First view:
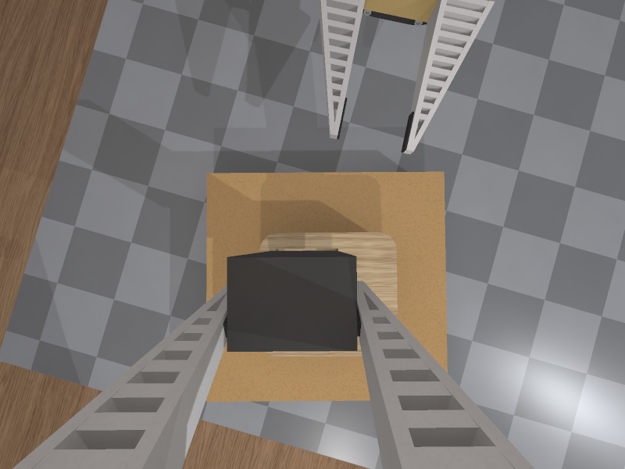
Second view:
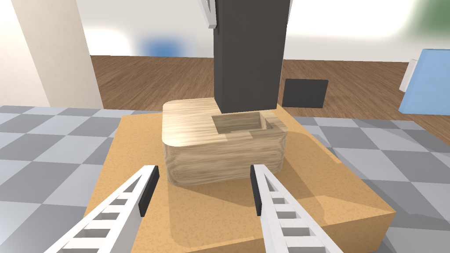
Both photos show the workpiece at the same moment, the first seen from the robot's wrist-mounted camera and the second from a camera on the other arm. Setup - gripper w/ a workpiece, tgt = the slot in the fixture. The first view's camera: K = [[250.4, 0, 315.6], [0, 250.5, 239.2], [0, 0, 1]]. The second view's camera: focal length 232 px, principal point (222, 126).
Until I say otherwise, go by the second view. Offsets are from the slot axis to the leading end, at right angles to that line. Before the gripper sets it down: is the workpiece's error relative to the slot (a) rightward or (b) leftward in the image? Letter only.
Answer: a
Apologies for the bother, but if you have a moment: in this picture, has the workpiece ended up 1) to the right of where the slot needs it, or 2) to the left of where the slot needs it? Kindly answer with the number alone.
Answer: 1
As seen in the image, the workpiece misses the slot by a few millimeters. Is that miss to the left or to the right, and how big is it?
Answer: To the right, 1.4 mm
